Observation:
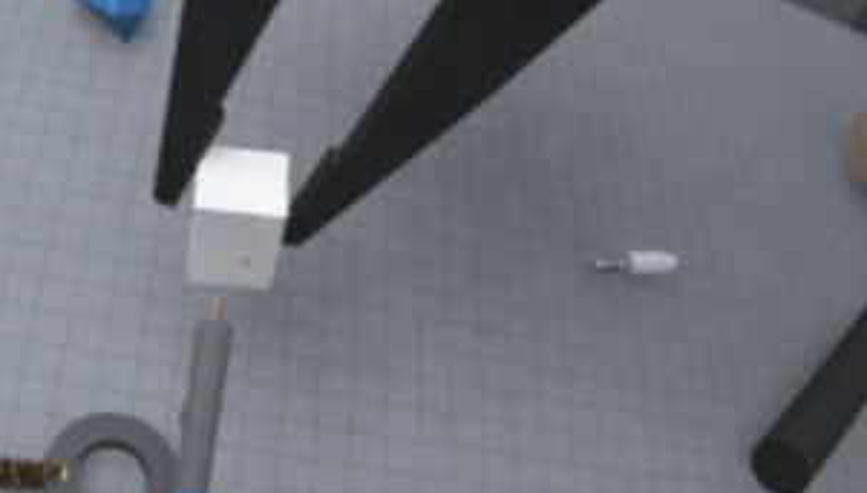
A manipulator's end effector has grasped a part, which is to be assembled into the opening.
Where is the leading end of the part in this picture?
[218, 296]
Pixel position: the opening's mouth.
[244, 263]
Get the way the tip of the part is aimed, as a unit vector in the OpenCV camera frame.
[0.10, -0.63, 0.77]
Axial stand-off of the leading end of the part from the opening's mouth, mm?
13.8 mm
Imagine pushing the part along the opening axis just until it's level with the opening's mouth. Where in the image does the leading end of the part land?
[222, 238]
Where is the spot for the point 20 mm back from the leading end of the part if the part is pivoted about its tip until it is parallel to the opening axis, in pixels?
[211, 391]
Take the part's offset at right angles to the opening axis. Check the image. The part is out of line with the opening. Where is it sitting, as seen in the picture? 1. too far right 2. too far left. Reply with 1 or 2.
2
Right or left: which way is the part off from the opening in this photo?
It's off to the left.
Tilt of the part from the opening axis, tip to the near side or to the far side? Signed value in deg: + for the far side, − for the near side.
14
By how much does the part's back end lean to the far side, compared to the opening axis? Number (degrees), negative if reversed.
-14
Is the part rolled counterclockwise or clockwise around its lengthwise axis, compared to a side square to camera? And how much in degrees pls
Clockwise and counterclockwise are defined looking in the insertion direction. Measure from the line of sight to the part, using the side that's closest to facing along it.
Hard to tell from this view: probably between 26° clockwise and 28° counterclockwise. A closer look or another angle would help.
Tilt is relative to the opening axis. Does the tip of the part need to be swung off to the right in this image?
No.
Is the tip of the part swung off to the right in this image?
Yes.
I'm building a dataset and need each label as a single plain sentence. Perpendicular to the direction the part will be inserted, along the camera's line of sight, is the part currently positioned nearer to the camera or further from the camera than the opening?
It is positioned nearer to the camera.
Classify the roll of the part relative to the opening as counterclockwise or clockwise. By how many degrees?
Unclear from this view: probably between 19° clockwise and 35° counterclockwise. A closer look or another angle would help.
